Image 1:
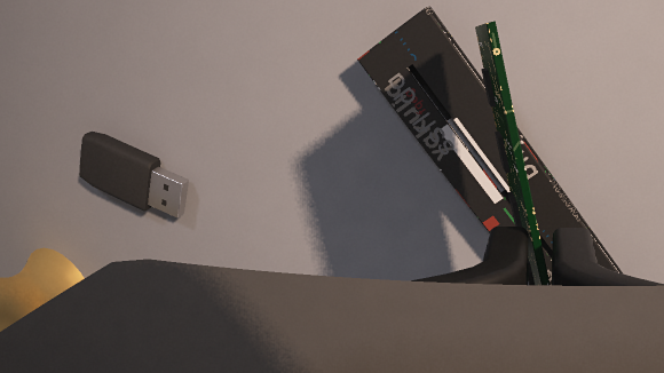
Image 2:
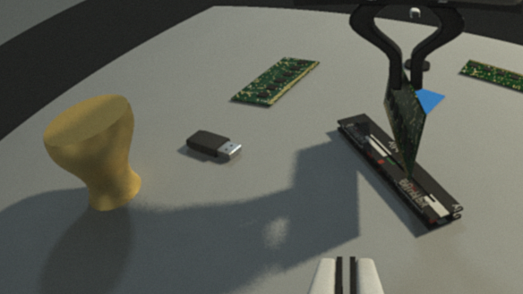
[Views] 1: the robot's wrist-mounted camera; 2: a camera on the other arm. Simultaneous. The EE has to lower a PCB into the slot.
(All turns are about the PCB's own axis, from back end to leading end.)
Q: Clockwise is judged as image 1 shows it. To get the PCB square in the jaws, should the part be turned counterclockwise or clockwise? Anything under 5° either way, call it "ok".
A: clockwise

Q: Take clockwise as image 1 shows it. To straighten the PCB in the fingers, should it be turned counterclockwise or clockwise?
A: clockwise
